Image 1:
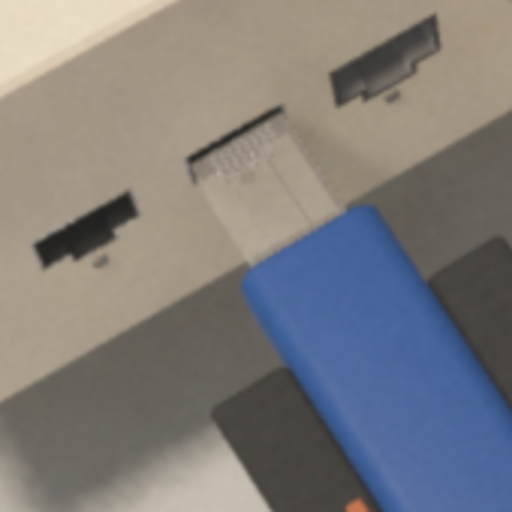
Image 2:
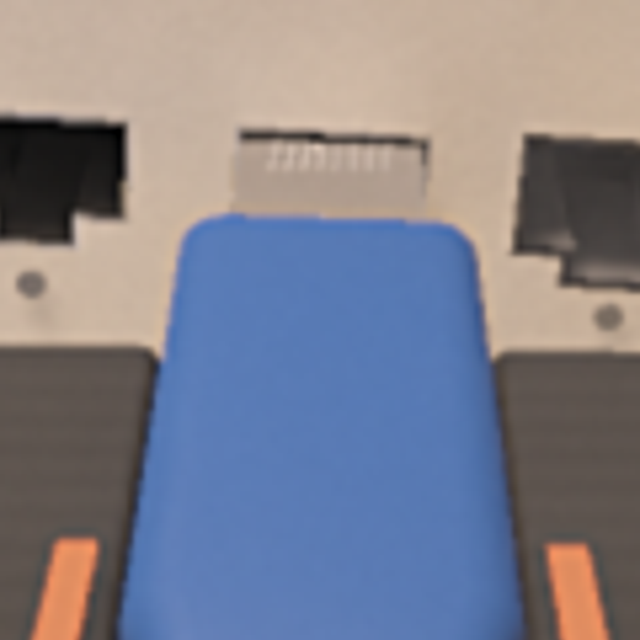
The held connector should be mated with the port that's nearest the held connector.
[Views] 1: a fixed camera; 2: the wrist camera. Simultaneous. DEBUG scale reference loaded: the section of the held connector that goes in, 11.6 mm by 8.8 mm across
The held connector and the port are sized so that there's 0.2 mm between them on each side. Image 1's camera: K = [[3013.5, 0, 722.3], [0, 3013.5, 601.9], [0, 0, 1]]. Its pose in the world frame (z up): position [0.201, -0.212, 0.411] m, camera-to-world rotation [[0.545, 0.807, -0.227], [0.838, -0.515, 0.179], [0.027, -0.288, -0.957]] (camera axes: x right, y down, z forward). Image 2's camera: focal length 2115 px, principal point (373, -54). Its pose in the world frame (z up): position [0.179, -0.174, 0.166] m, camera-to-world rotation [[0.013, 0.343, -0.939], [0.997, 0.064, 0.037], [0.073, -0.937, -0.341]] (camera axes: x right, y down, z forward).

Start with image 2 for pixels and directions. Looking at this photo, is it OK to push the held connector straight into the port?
Yes. It's lined up and straight, so push it straight in.
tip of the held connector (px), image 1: (240, 149)
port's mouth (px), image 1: (237, 144)
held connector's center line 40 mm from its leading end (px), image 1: (429, 437)
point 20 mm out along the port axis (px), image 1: (330, 286)
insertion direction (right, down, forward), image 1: [-0.54, -0.81, 0.23]
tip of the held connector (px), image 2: (328, 188)
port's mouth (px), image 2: (329, 183)
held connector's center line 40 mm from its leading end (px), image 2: (322, 573)
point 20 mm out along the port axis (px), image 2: (327, 343)
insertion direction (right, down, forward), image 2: [-0.01, -0.34, 0.94]
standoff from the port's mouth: 1 mm
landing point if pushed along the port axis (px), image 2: (328, 183)
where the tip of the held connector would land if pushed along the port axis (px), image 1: (237, 144)
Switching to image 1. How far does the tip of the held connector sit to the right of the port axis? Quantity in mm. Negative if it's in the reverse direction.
0
